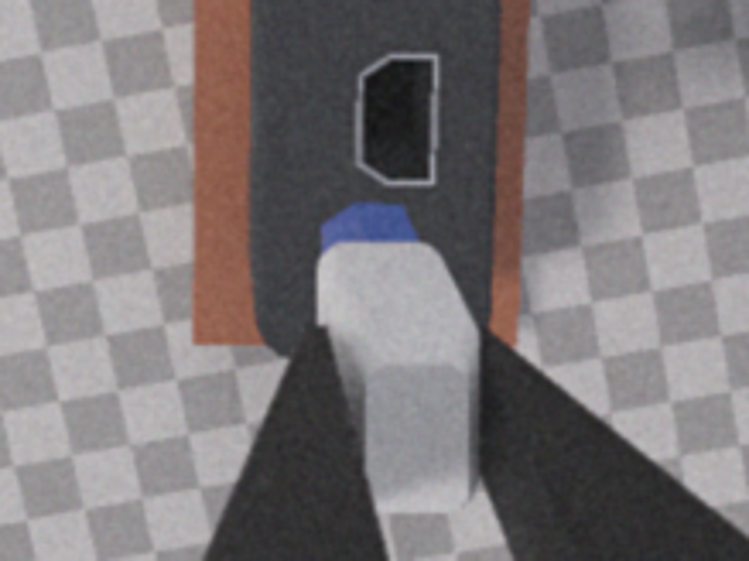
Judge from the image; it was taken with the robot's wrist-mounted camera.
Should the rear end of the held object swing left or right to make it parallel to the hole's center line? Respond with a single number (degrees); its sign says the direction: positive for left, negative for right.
2
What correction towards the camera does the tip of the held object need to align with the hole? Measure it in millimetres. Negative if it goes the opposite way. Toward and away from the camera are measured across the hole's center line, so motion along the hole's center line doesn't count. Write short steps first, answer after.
Tip at (361, 276), hole at (396, 120)
Gap along the axis ≈ 29.4 mm
Pushed straight in, it lands at (336, 173)
Its miss has a component of 34.9 px farther from the camera
Scale that way ≈ 6.88 px/mm
Offset = 34.9 / 6.88 = 5.1 mm
Answer: 5.1
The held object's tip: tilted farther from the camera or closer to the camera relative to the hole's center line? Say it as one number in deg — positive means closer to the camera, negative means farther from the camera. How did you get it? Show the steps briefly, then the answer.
Tip at (361, 276)
30 mm back along its center line: (397, 380)
If it were straight, that would be at (396, 420)
The difference has a component of 36.5 px closer to the camera
At about 9.25 px/mm, that's 36.5 / 9.25 = 3.9 mm
Its rear end leans asin(3.9 / 30) = 7° that way, so its tip points farther from the camera
Answer: -7
